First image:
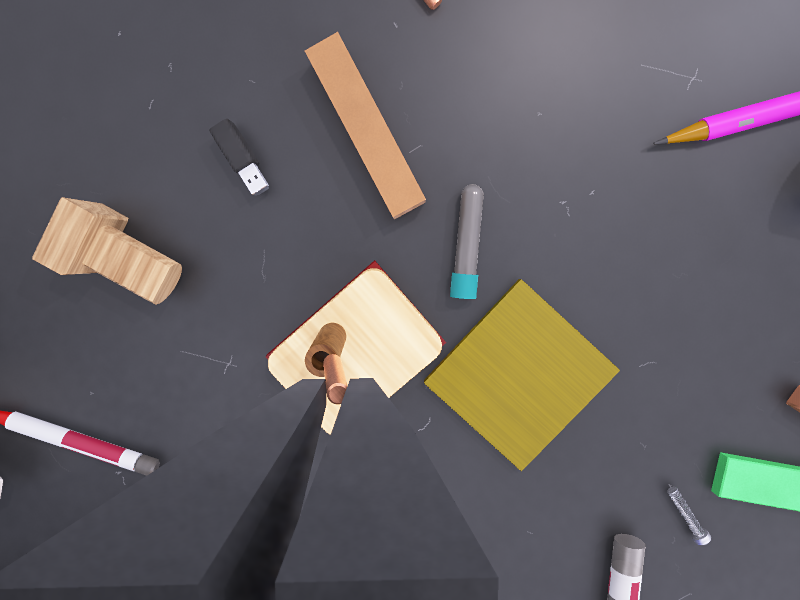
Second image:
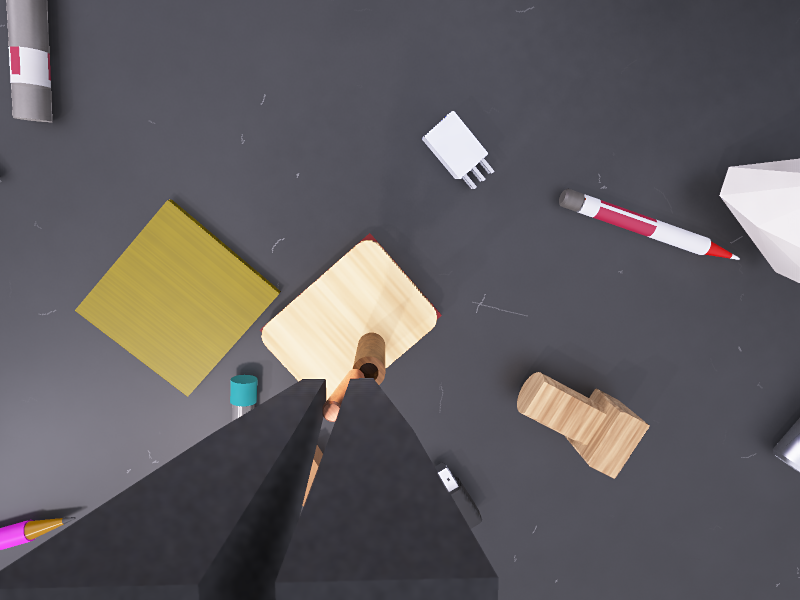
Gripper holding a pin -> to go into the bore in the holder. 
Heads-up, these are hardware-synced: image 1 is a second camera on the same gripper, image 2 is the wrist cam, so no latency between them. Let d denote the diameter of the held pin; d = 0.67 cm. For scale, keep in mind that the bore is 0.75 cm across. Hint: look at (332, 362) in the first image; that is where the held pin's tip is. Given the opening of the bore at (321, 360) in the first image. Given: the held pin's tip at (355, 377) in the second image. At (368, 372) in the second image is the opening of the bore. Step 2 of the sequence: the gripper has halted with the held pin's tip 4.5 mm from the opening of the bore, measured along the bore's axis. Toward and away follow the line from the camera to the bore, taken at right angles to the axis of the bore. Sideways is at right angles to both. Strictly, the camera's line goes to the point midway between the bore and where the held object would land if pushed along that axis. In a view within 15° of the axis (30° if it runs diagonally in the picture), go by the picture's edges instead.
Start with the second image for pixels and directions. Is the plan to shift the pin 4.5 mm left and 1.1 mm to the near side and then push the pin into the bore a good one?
No. That move goes the wrong way. Tilt the pin's back end 8° right, pivoting on its tip. Move the pin 4.5 mm right and 1.1 mm to the near side. Then push it straight in.

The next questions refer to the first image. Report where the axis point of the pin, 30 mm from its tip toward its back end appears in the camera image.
(337, 387)

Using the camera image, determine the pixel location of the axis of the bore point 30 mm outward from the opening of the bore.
(310, 385)

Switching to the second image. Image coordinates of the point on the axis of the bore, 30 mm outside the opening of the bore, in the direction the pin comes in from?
(365, 398)

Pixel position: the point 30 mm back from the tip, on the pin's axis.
(337, 404)

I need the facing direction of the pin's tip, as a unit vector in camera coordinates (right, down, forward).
[0.12, -0.14, 0.98]

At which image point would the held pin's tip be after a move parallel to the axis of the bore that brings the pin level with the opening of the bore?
(356, 373)

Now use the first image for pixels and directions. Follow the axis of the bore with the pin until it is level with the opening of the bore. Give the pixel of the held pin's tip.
(333, 359)
